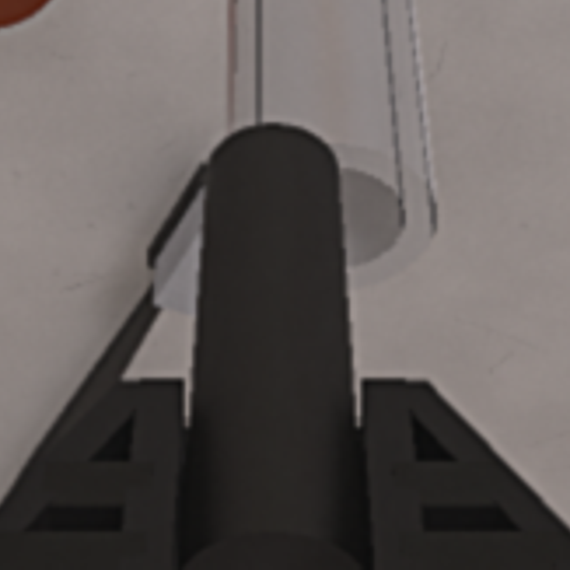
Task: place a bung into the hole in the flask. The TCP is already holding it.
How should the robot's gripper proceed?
Swing the bung's rear end 3 degrees farther from the camera, pivoting on its tip. Move the bung 4.6 mm right and 6.2 mm farther from the camera. Then guide it straight in.
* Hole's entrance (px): (330, 220)
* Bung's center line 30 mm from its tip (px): (272, 500)
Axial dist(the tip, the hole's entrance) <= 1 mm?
Yes
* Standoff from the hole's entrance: 0.5 mm
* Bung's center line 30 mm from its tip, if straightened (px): (275, 516)
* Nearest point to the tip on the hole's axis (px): (330, 224)
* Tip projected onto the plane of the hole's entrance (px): (272, 168)
